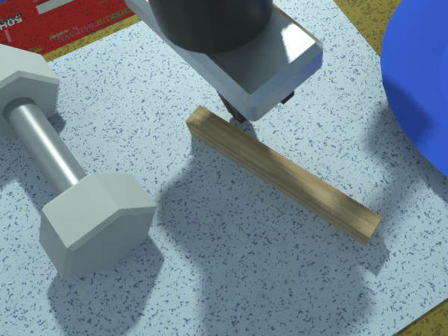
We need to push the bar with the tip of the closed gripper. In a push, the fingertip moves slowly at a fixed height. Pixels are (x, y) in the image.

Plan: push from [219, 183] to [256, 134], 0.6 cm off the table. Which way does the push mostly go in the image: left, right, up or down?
up

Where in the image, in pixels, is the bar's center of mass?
[279, 172]

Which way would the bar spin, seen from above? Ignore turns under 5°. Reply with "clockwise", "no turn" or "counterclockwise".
clockwise
